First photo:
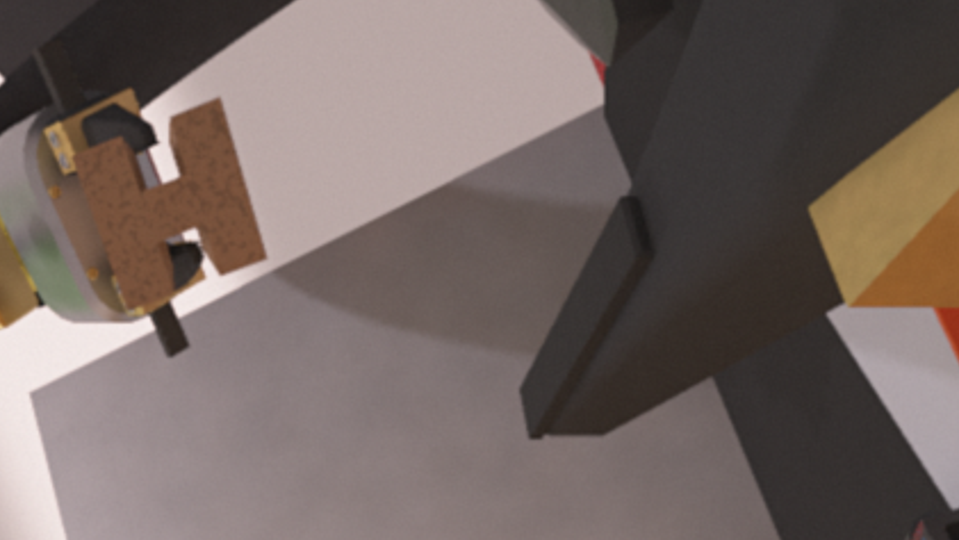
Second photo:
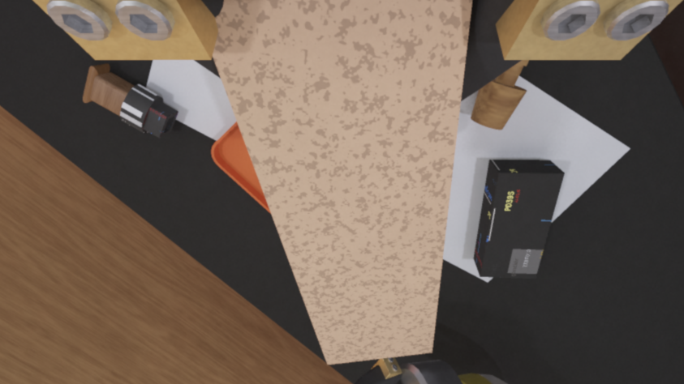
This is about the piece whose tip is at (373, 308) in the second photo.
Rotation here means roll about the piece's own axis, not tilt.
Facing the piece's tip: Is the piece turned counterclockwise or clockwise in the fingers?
Clockwise
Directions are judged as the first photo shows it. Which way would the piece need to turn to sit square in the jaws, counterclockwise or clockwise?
Counterclockwise
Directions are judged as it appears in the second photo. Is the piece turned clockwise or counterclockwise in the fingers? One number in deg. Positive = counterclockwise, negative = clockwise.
4
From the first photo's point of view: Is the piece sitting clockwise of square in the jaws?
Yes
